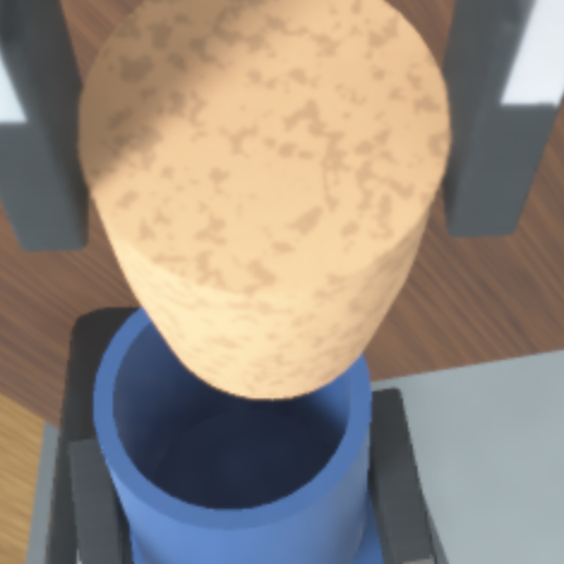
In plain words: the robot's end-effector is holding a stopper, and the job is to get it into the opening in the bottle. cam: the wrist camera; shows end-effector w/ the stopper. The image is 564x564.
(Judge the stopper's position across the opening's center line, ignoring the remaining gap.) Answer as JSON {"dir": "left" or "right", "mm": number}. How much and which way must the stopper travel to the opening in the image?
{"dir": "left", "mm": 6.4}

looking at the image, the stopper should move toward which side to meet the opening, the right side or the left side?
the left side

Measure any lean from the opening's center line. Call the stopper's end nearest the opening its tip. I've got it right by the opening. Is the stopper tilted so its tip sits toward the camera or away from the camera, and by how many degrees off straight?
Tip away from the camera, 7°

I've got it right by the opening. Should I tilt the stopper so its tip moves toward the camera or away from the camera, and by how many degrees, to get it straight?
Tip toward the camera, 7°

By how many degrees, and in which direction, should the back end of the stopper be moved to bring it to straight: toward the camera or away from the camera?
7°, away from the camera
